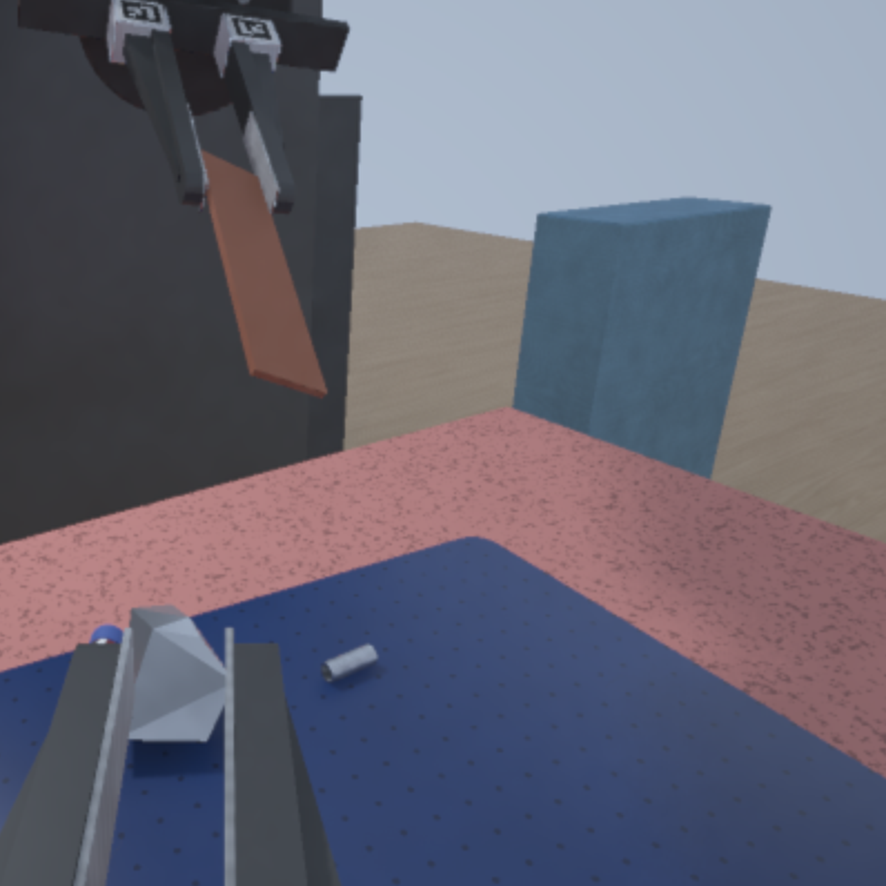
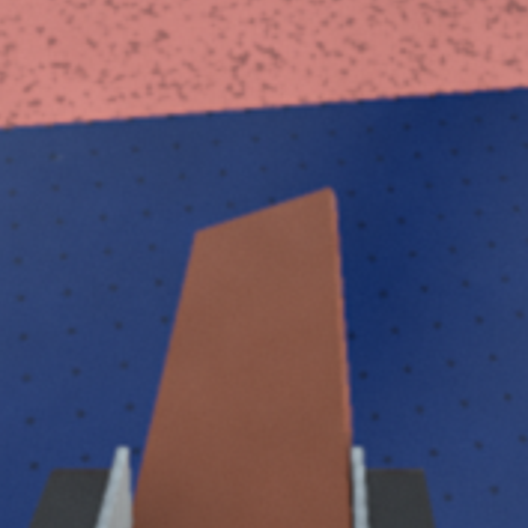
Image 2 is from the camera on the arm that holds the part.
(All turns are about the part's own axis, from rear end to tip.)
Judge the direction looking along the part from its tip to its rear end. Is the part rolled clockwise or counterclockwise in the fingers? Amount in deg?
19.6 deg clockwise
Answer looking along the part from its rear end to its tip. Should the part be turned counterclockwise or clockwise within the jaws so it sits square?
Clockwise
